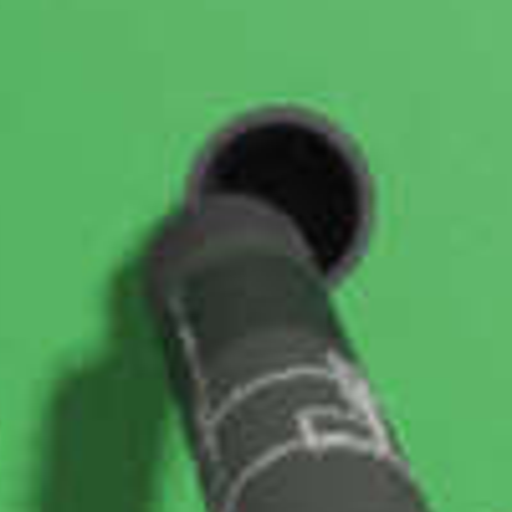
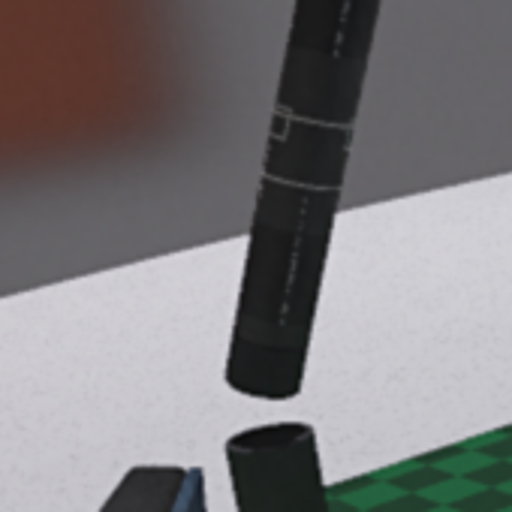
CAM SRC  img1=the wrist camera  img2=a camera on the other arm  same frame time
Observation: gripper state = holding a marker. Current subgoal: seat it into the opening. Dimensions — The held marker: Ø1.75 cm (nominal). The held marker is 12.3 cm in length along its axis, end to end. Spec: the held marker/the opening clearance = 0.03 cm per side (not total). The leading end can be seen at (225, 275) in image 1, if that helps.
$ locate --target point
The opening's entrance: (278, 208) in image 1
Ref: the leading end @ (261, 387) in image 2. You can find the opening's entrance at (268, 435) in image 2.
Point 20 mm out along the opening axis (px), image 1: (270, 212)
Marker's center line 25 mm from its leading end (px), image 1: (260, 368)
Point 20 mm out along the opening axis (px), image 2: (253, 351)
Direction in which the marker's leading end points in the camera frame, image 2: [-0.21, 0.93, 0.29]
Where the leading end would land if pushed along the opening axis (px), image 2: (272, 444)
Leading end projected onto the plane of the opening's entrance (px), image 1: (233, 269)
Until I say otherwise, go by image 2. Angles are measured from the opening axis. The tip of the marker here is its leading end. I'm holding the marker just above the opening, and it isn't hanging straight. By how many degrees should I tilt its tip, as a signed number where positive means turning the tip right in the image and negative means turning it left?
20°
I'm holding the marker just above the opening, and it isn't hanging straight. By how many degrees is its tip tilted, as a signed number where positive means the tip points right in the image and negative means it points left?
-20°
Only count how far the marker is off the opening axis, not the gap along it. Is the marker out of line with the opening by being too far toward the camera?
Yes
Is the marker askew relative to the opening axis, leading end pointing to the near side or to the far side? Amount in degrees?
Far side, 6°
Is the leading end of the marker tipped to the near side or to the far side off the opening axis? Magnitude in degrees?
Far side, 6°
